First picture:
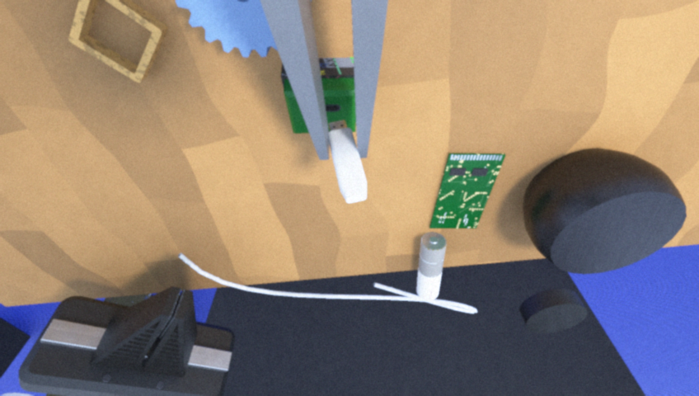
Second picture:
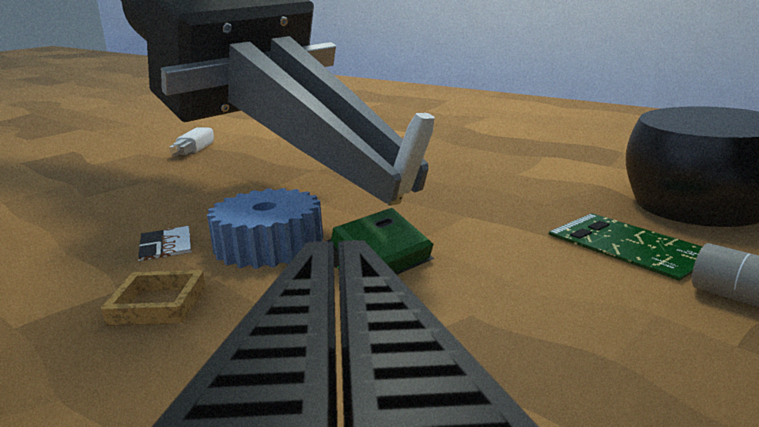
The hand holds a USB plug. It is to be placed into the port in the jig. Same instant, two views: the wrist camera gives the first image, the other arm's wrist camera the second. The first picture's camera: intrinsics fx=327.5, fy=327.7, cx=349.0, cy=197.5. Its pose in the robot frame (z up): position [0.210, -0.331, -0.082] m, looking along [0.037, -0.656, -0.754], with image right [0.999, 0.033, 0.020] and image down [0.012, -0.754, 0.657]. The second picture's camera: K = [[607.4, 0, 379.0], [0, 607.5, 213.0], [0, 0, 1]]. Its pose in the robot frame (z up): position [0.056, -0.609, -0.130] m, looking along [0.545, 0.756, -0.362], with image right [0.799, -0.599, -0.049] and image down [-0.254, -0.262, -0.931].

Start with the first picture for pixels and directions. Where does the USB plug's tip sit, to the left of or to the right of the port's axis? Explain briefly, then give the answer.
Tip at (336, 122), port at (329, 108)
Gap along the axis ≈ 9.7 mm
Pushed straight in, it lands at (336, 107)
Its miss has a component of 6.9 px to the right
Scale that way ≈ 2.03 px/mm
Offset = 6.9 / 2.03 = 3.4 mm
So: right

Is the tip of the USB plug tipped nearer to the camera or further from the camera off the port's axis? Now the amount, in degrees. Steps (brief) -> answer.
If it were straight, the USB plug would be seen about 48° from end-on
It's seen about 47° from end-on
Its rear end leans 48 - 47 = 1° nearer to the camera, so its tip points further from the camera
So: further, 1°

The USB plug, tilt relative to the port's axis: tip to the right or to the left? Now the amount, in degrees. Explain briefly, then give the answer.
Tip at (336, 122)
30 mm back along its center line: (350, 173)
If it were straight, that would be at (337, 175)
The difference has a component of 12.8 px to the right
At about 2.31 px/mm, that's 12.8 / 2.31 = 5.5 mm
Its rear end leans asin(5.5 / 30) = 11° that way, so its tip points to the left
So: left, 11°
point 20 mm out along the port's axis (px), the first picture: (329, 140)
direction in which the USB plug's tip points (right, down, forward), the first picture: [-0.21, -0.84, 0.50]
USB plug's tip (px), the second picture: (393, 203)
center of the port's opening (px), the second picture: (383, 222)
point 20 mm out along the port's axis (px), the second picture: (392, 186)
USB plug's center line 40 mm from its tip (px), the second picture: (422, 122)
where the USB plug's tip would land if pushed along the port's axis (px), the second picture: (389, 220)

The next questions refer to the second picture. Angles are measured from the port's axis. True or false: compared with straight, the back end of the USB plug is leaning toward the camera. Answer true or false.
false

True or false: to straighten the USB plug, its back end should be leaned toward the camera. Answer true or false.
true
